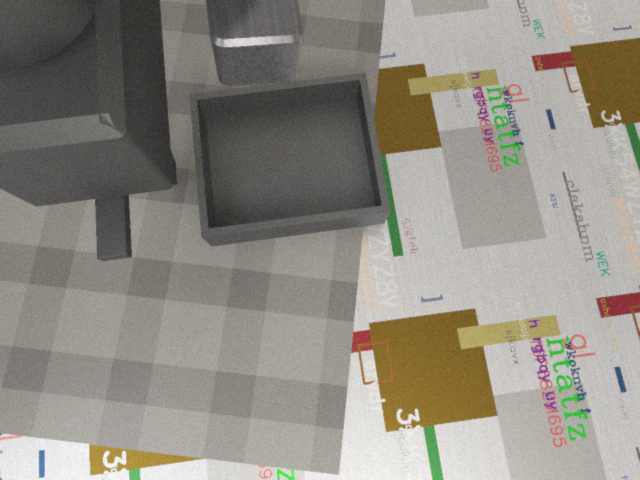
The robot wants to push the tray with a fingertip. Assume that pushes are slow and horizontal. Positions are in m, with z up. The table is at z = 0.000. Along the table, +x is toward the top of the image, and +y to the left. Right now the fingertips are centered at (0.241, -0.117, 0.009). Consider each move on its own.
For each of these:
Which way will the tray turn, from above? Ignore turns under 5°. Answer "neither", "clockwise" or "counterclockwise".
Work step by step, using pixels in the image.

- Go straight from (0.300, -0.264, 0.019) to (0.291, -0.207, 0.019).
Center of mass: (288, 162)
Path: (426, 73) to (327, 86)
Looking along the push, its line passes 0.039 m right of the center of mass.
Pushing on the right turns it counterclockwise.
Answer: counterclockwise

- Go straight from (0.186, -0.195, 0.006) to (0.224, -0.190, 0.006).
Center of mass: (288, 162)
Path: (305, 270) to (297, 205)
Looking along the push, its line passes 0.002 m right of the center of mass.
That leaves almost no lever to turn it.
Answer: neither

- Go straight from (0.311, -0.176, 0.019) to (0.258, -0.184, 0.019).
Center of mass: (288, 162)
Path: (275, 55) to (286, 140)
The line of the push goes through the center of mass.
That leaves almost no lever to turn it.
Answer: neither
